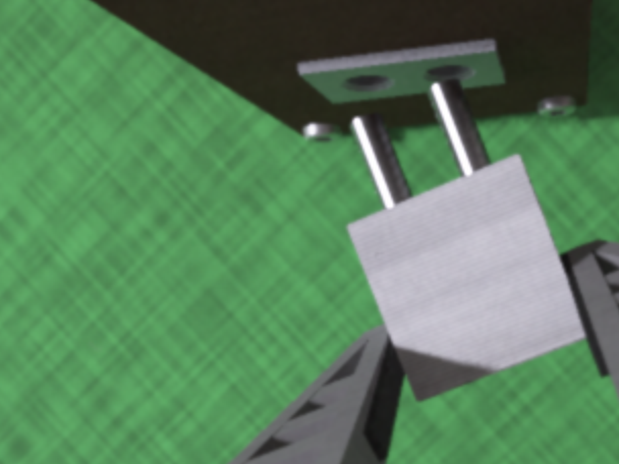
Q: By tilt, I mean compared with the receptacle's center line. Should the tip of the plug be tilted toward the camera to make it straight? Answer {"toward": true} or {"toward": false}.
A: {"toward": true}

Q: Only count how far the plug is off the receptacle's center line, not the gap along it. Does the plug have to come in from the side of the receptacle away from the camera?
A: No

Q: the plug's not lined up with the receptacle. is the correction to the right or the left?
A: to the right

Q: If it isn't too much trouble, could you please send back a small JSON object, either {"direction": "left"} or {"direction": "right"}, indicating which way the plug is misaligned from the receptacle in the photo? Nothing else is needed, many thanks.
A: {"direction": "left"}

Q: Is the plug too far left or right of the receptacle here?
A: left

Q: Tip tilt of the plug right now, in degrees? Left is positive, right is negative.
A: +16°
